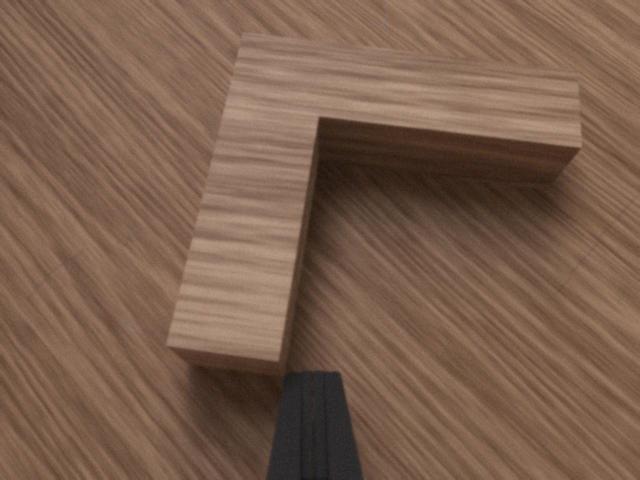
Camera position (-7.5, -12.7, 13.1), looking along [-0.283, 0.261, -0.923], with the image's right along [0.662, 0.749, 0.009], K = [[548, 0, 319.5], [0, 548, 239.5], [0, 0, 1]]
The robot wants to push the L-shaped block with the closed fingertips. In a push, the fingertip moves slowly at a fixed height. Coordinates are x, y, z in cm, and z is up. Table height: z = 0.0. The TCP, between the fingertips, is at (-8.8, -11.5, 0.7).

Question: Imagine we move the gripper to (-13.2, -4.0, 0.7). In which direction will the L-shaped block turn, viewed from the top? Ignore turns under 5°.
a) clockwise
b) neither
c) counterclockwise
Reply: c
